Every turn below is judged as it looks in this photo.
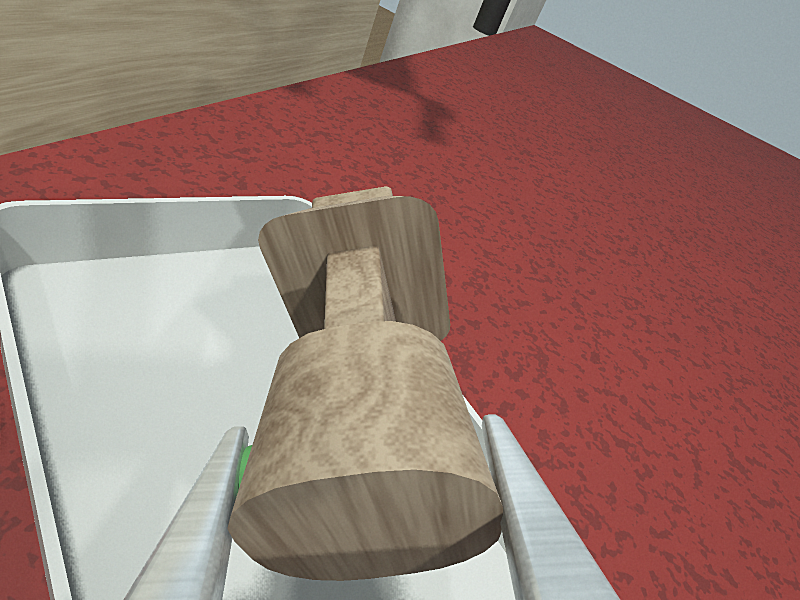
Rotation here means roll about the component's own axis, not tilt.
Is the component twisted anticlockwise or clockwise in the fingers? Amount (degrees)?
Anticlockwise, 8°
